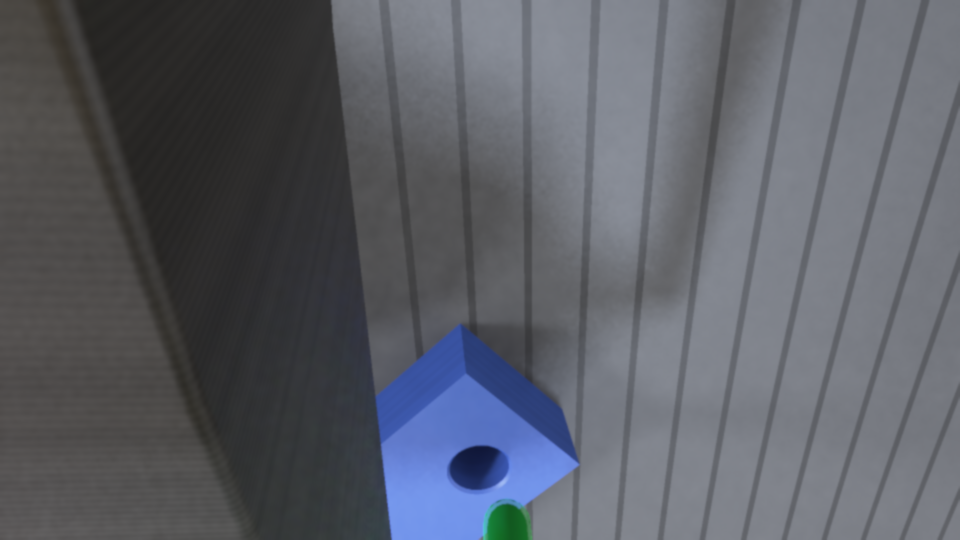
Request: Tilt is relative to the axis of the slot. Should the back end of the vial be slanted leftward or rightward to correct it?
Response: It should be slanted rightward.
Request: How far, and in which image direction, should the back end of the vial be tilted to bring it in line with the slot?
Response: 5.1° to the right
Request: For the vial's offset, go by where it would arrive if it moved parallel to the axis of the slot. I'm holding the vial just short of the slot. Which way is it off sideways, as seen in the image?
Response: Right.
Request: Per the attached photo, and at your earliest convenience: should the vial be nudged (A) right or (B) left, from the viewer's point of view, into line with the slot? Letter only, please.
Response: B
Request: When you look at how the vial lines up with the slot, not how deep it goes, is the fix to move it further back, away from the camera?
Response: Yes
